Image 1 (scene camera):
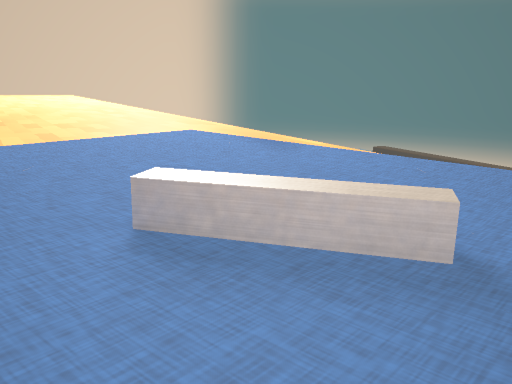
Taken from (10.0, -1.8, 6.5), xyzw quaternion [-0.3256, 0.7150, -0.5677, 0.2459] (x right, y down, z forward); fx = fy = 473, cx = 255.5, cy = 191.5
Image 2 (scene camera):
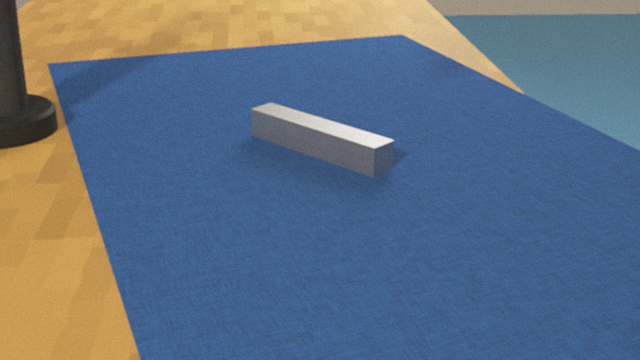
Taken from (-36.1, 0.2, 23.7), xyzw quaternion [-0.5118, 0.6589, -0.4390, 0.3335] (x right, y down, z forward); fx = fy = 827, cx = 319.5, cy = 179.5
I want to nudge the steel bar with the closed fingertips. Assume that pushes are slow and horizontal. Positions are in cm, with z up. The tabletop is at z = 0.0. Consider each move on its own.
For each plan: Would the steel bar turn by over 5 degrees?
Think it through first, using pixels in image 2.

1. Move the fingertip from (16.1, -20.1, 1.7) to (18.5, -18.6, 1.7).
Center of mass: (318, 137)
Path: (405, 158) to (375, 148)
The line of the push goes through the center of mass.
That leaves almost no lever to turn it.
Answer: No.

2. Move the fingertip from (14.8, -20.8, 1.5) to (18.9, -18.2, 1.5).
Center of mass: (318, 137)
Path: (420, 167) to (367, 150)
Looking along the push, its line passes 0.2 cm left of the center of mass.
That leaves almost no lever to turn it.
Answer: No.

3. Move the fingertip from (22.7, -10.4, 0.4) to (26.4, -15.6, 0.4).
Center of mass: (318, 137)
Path: (256, 154) to (309, 132)
Looking along the push, its line passes 2.5 cm left of the center of mass.
Pushing on the left turns it clockwise.
Answer: Yes.

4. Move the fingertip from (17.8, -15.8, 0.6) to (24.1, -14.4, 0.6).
Center of mass: (318, 137)
Path: (341, 170) to (302, 142)
Looking along the push, its line passes 0.9 cm left of the center of mass.
The fingertip meets that side 70° from head-on, so it slides along it, and the force ends up near the center of mass.
Answer: No.

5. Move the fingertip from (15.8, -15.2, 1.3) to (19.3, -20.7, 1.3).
Center of mass: (318, 137)
Path: (341, 171) to (397, 147)
Looking along the push, its line passes 6.1 cm right of the center of mass.
Pushing on the right turns it counterclockwise.
Answer: Yes.
